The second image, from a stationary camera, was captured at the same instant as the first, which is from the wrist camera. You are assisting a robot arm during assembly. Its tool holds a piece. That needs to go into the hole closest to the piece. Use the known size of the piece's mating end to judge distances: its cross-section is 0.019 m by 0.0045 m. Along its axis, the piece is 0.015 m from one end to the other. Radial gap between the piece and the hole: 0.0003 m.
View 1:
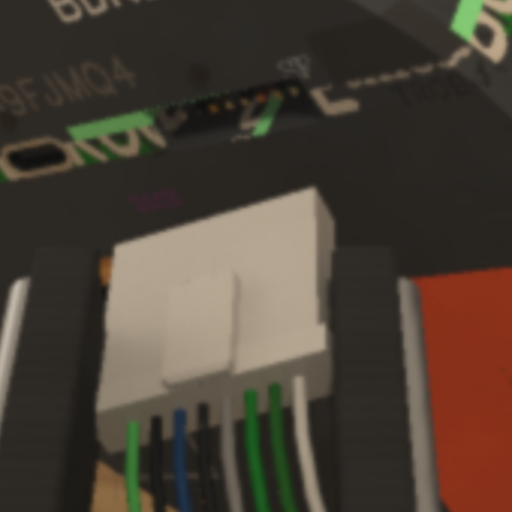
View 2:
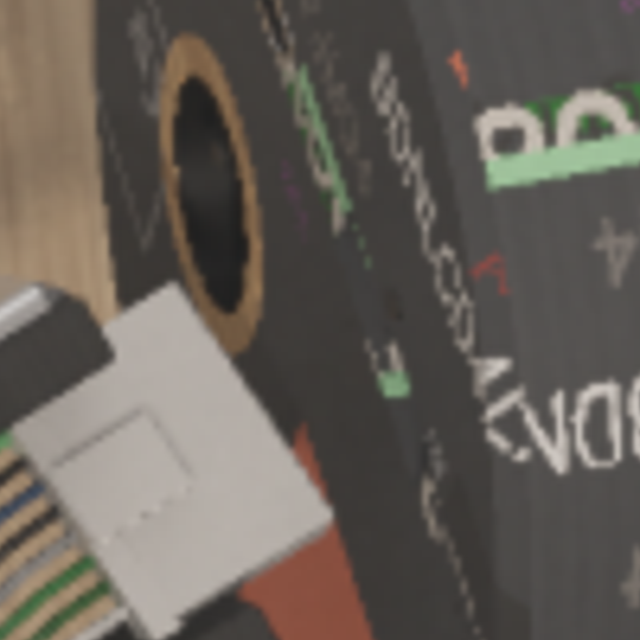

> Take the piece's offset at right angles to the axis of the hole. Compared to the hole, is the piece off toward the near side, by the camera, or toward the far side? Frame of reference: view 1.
Toward the far side, 2.9 mm.
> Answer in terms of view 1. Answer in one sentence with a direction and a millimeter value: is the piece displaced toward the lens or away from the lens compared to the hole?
It is displaced 2.9 mm away from the lens.
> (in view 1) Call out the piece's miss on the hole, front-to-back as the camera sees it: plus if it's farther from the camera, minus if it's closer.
+2.9 mm
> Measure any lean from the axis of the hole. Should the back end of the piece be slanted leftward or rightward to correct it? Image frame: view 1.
It should be slanted leftward.
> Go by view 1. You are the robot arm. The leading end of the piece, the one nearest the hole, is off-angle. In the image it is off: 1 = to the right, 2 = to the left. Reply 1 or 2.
2
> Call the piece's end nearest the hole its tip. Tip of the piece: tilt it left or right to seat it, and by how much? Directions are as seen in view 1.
Right by 20°
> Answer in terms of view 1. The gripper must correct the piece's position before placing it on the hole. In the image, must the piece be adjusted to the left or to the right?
To the left
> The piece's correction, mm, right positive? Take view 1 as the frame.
-4.1 mm
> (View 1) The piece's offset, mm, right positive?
4.1 mm
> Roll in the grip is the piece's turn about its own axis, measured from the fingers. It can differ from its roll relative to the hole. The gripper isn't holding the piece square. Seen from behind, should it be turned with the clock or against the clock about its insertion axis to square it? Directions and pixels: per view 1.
It should be turned with the clock.
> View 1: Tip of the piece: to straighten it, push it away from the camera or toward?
Toward
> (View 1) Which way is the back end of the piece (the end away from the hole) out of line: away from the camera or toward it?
Toward it
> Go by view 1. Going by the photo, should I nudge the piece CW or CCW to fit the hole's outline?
Nudge it 12° CCW.
